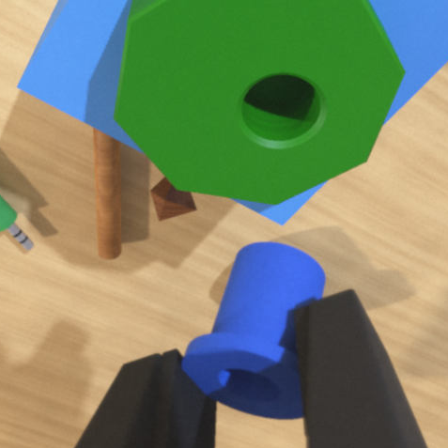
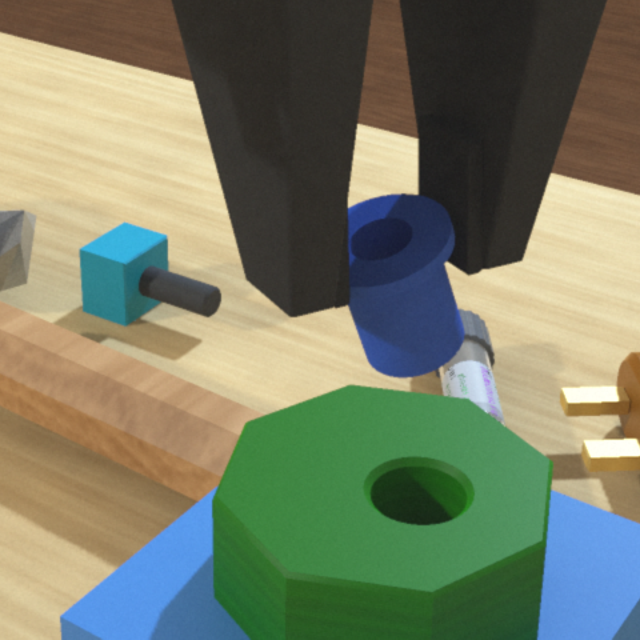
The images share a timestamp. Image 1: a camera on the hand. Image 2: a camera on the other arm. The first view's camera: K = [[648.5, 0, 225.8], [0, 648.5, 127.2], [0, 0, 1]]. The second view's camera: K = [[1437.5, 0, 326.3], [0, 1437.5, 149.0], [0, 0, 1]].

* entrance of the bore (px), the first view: (281, 112)
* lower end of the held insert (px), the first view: (279, 270)
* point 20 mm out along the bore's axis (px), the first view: (292, 182)
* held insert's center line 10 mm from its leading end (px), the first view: (264, 329)
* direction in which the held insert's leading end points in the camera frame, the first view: [0.28, -0.68, 0.68]
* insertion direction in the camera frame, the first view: [-0.02, -0.57, 0.82]
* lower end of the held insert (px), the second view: (414, 341)
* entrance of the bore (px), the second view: (418, 489)
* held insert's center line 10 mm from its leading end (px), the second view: (396, 286)
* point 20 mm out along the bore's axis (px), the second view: (424, 375)
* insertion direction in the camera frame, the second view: [-0.02, 0.92, 0.40]
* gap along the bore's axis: 31 mm
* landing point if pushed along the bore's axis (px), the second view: (405, 524)
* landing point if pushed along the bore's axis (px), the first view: (266, 148)
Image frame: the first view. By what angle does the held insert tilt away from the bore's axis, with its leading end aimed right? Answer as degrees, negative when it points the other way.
18
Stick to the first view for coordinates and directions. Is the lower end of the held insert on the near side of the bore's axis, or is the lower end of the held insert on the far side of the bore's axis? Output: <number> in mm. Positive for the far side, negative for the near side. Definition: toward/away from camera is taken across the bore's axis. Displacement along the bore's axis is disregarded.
8
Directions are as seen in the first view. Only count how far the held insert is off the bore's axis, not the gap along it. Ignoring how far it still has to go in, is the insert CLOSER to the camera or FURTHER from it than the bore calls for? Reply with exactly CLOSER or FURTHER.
FURTHER
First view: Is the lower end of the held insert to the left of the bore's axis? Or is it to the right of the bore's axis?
left
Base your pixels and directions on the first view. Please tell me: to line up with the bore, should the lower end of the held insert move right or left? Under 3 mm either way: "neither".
right
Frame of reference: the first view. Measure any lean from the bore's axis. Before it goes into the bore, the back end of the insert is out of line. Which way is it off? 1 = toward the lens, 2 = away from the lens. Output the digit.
2
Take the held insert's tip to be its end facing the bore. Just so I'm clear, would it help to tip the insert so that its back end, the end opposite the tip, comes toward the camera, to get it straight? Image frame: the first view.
Yes
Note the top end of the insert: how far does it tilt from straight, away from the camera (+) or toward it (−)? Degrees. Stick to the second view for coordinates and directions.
-12°
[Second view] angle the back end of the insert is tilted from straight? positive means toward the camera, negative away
+12°
